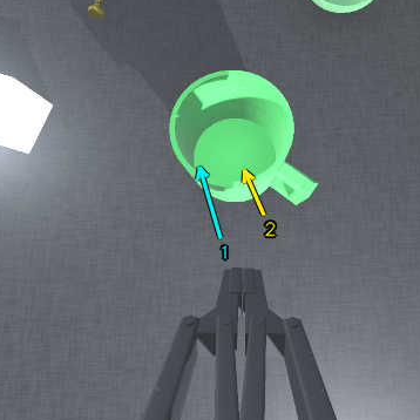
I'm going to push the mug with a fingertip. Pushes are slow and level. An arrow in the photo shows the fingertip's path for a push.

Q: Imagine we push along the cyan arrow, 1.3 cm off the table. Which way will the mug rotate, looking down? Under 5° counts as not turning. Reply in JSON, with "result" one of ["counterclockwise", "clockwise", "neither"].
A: {"result": "clockwise"}
